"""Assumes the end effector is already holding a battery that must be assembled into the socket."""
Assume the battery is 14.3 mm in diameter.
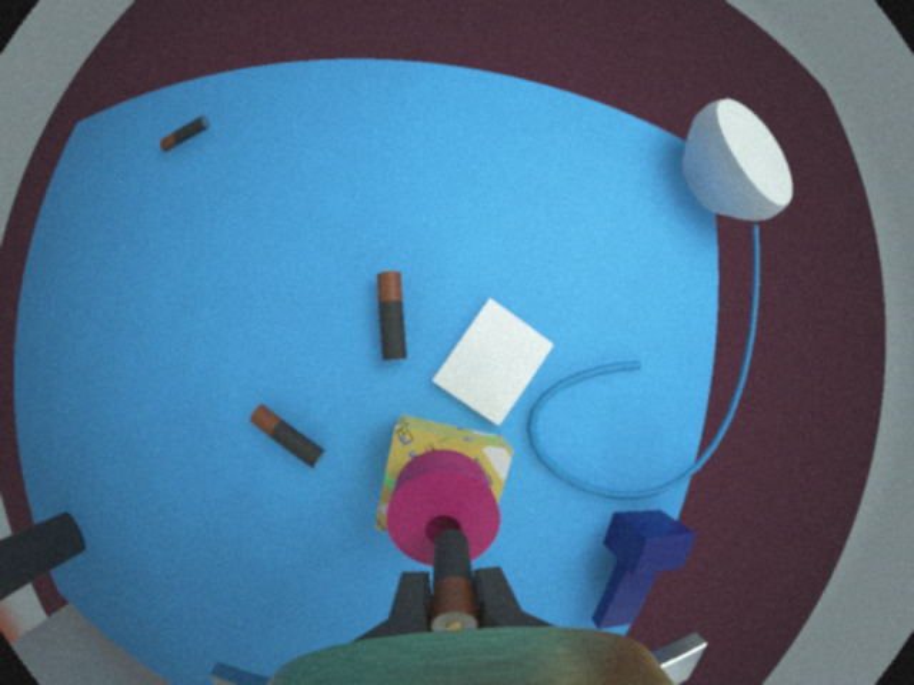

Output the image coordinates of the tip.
(451, 542)
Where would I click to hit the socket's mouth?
(443, 530)
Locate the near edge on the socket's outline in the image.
(442, 515)
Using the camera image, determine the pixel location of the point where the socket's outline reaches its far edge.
(444, 545)
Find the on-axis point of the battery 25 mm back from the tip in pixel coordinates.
(452, 578)
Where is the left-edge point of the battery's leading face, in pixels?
(434, 543)
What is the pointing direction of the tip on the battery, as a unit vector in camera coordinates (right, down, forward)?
[-0.03, 0.02, 1.00]
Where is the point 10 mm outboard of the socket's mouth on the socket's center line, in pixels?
(444, 542)
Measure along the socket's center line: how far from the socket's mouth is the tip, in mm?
6 mm
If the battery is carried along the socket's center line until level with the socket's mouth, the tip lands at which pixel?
(450, 535)
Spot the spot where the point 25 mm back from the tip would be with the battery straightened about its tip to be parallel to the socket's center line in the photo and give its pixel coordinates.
(454, 577)
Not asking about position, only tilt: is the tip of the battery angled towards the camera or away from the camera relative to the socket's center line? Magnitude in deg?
1° towards
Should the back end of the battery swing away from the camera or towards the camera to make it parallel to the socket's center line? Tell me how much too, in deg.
1° towards
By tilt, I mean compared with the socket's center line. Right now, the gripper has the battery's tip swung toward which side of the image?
Right
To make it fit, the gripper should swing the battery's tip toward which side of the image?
Left
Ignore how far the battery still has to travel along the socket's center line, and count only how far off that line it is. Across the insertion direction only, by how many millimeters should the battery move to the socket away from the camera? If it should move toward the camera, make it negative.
-3 mm
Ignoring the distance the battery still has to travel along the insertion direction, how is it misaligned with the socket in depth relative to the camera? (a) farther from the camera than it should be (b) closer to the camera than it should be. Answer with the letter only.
a
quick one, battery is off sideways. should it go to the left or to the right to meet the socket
to the left
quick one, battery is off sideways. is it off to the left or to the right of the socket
to the right
